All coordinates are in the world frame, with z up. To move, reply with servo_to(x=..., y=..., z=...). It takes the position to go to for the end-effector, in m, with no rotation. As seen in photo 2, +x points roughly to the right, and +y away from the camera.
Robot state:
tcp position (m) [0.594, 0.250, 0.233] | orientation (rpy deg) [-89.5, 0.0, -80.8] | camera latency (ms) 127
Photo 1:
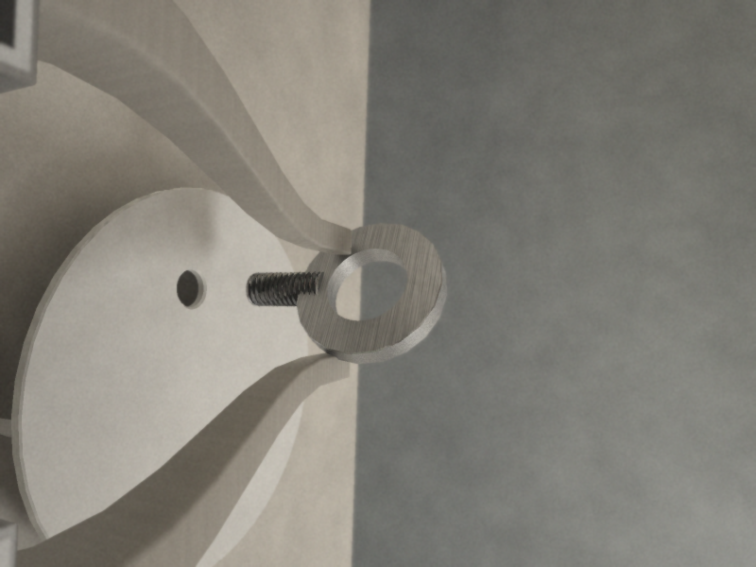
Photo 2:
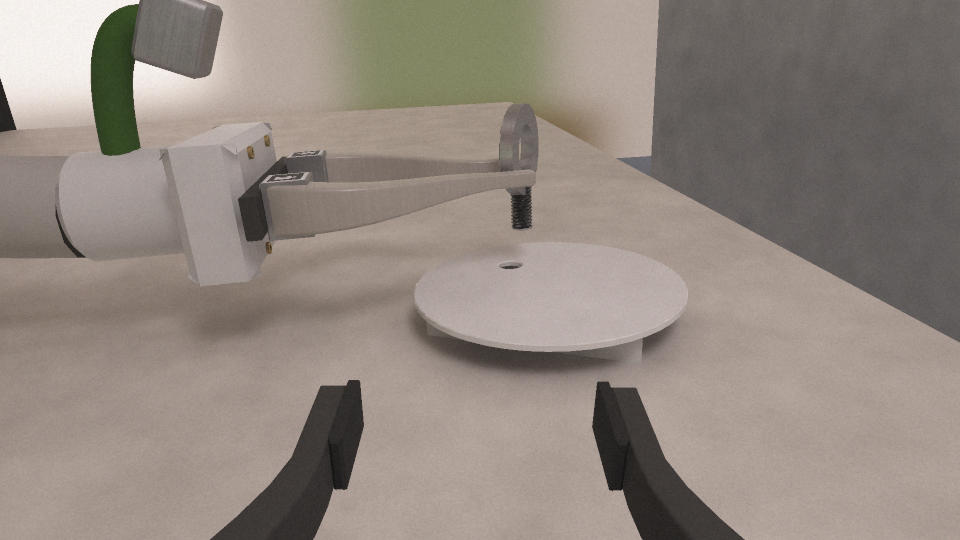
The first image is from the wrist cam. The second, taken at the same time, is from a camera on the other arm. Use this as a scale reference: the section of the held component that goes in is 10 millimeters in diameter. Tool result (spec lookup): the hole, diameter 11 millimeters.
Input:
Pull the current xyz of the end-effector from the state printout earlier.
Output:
[0.594, 0.250, 0.233]
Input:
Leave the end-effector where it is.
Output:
servo_to(x=0.594, y=0.250, z=0.233)
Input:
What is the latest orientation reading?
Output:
[-89.5, 0.0, -80.8]
